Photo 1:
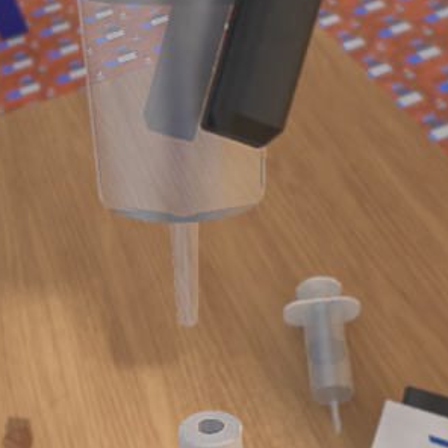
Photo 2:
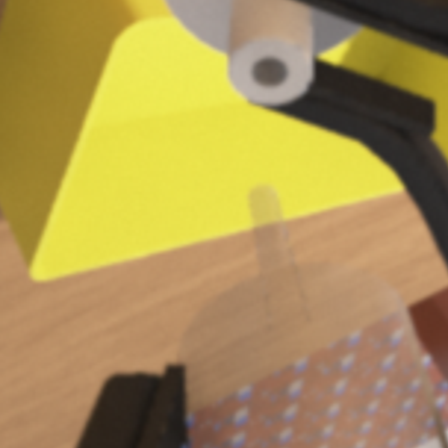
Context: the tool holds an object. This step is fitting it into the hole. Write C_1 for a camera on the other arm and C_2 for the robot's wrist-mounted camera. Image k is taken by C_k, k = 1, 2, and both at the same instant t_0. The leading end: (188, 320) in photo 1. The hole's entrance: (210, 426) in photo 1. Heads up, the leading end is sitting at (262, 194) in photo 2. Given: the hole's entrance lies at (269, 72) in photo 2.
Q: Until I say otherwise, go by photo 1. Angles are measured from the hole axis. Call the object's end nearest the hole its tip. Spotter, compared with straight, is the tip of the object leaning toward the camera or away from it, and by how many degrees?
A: Away from the camera, 10°

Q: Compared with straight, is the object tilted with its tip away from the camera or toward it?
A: It's tilted with its tip away from the camera.

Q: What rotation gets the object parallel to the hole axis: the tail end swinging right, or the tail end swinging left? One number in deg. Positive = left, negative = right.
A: 1
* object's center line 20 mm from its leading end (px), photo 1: (183, 198)
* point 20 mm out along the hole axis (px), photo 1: (206, 314)
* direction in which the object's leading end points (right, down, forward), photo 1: [-0.01, 0.88, 0.48]
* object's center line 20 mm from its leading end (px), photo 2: (293, 337)
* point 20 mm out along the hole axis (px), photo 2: (266, 180)
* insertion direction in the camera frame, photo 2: [-0.07, -0.54, 0.84]
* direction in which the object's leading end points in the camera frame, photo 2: [-0.23, -0.56, 0.80]
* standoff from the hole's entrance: 19 mm
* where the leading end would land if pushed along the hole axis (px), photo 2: (265, 90)
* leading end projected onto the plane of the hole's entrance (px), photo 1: (193, 428)

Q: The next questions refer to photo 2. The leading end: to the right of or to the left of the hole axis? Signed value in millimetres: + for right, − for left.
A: 0
